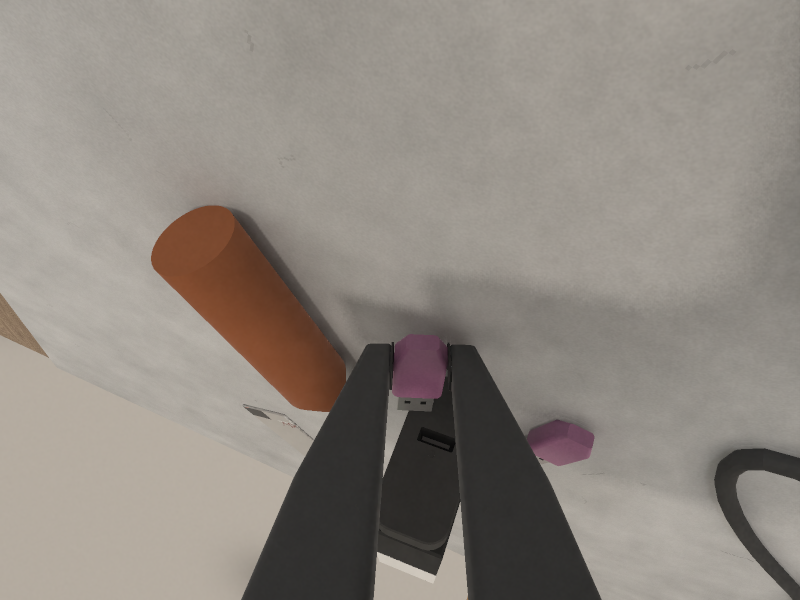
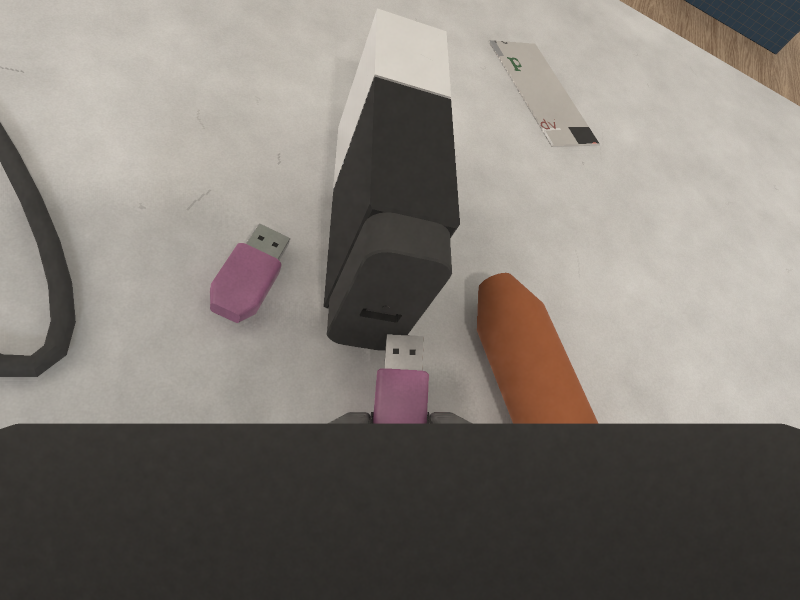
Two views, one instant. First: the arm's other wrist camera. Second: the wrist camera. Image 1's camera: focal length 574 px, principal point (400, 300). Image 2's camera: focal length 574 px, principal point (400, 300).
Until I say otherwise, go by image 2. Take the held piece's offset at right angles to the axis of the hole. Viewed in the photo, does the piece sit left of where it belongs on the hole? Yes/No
No
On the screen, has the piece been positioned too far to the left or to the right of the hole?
It has been positioned too far to the right.
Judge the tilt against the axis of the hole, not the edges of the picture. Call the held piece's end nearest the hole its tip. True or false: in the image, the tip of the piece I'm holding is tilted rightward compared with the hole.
True
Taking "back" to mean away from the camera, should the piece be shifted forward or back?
forward
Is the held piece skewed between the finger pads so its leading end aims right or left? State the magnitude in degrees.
right, 4 degrees
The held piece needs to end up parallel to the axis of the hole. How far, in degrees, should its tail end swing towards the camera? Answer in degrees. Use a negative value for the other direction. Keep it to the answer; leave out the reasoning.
10
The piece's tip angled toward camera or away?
toward
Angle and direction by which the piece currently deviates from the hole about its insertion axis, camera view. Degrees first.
19° counterclockwise
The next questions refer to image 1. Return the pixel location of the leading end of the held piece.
(414, 405)
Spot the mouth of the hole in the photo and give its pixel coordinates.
(436, 439)
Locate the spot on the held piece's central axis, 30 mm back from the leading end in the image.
(421, 355)
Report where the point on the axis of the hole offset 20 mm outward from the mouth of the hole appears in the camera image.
(439, 419)
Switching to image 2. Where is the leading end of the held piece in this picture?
(405, 337)
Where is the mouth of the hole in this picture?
(380, 315)
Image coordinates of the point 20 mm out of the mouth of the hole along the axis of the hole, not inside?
(379, 374)
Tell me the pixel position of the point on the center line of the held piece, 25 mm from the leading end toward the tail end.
(400, 414)
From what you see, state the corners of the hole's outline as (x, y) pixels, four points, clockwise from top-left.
(363, 308), (402, 315), (397, 322), (358, 316)
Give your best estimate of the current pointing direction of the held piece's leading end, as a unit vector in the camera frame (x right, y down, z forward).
[0.06, -0.92, 0.38]
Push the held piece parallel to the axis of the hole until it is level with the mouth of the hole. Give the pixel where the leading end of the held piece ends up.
(405, 333)
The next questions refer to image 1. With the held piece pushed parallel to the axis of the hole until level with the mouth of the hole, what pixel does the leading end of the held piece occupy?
(414, 406)
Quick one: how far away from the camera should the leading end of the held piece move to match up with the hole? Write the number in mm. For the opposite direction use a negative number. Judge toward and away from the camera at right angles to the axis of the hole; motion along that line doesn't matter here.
-11
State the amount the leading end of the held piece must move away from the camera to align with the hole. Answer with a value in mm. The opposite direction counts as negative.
-11
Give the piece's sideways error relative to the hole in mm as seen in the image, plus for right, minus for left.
-8 mm
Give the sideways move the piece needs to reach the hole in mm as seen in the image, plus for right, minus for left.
+8 mm
